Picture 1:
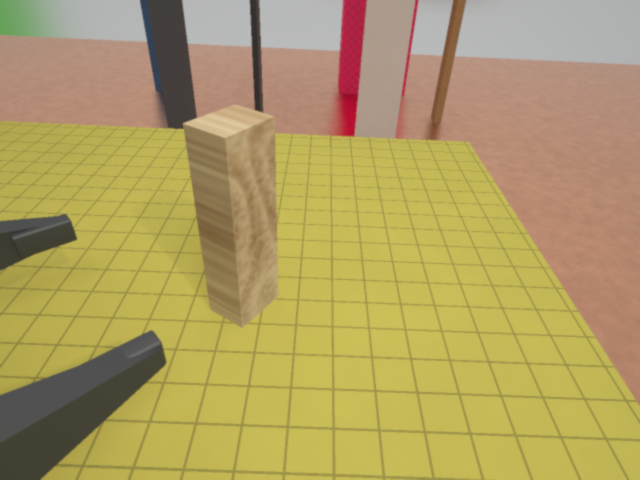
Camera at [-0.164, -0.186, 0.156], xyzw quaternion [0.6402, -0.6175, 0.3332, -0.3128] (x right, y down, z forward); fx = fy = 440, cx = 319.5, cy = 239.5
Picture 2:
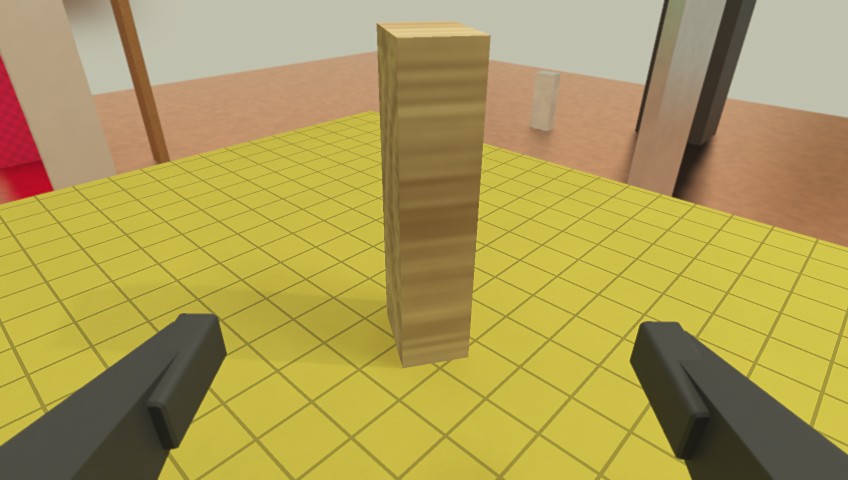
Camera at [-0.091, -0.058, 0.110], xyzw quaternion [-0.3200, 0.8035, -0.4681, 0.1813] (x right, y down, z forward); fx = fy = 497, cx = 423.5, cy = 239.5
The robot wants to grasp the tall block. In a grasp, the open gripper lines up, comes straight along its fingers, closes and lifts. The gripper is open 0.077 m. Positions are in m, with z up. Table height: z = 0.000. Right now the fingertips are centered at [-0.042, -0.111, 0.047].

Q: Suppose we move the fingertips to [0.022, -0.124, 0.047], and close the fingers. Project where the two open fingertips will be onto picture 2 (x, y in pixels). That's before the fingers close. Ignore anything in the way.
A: [154, 208] and [428, 212]

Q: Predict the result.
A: A finger hits the tall block on the way in.

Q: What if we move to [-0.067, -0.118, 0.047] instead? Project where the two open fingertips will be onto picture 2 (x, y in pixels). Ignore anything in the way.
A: [335, 385] and [799, 393]

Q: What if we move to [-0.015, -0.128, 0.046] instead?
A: [235, 253] and [552, 258]

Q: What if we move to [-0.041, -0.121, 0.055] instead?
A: [260, 275] and [656, 281]
